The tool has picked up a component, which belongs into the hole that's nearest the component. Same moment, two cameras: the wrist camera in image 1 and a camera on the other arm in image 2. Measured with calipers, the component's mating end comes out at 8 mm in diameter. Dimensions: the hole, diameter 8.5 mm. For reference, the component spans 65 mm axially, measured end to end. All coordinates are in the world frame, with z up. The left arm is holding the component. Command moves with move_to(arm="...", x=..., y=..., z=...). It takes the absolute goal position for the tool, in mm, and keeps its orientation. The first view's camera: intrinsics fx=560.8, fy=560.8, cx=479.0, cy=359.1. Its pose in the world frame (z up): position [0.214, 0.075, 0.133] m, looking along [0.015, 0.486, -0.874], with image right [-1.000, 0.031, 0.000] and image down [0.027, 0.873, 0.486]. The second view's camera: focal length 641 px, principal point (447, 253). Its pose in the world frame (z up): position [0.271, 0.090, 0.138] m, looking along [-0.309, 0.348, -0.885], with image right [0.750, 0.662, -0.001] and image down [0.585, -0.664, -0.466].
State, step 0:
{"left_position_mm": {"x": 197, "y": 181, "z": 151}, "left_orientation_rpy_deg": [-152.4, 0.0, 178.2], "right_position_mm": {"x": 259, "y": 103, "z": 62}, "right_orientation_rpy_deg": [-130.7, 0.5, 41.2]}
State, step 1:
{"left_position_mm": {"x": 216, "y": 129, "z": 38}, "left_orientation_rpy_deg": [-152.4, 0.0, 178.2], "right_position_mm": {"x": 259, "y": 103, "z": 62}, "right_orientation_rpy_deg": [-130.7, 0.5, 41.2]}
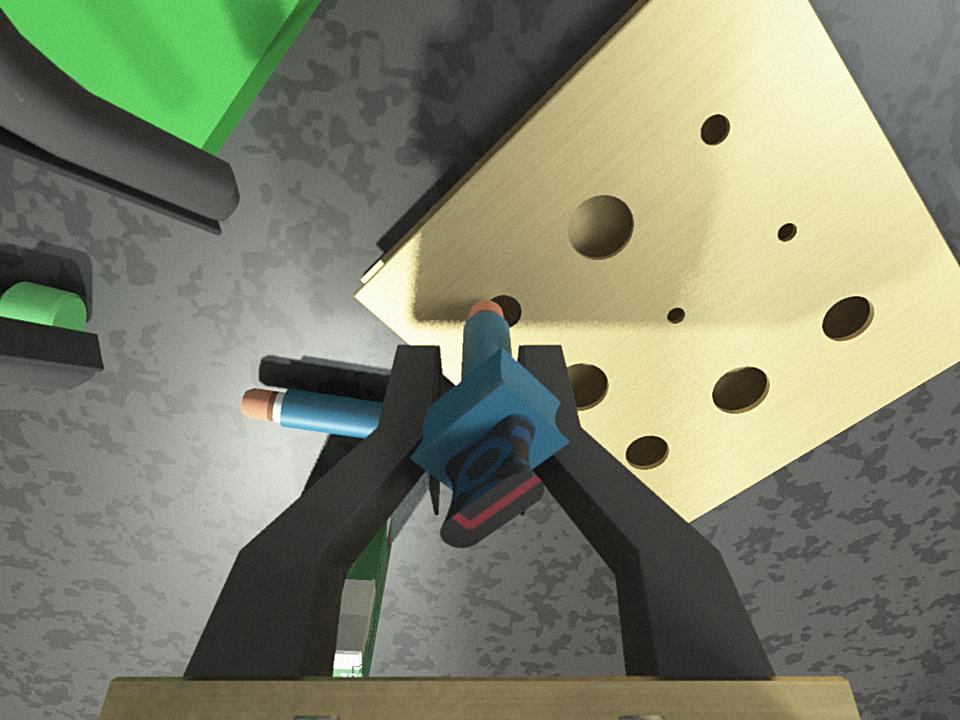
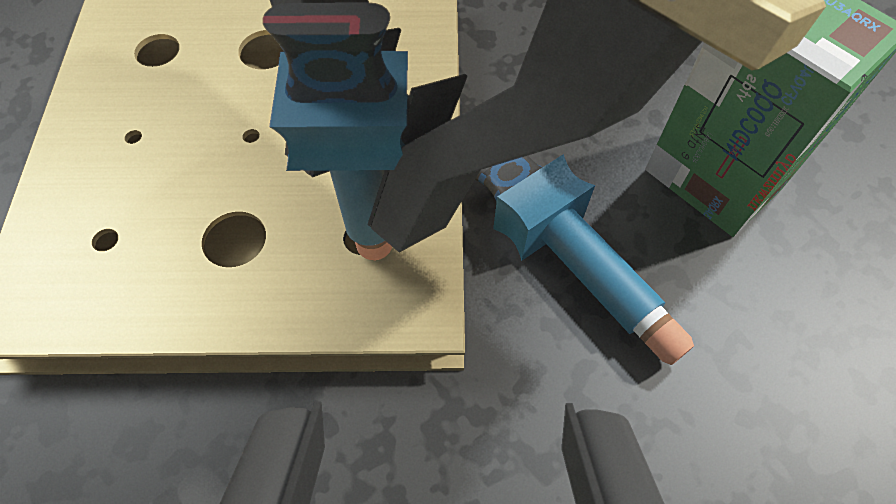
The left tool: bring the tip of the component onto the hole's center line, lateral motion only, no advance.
move_to(arm="left", x=212, y=129, z=38)
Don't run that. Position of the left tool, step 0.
{"x": 197, "y": 181, "z": 151}
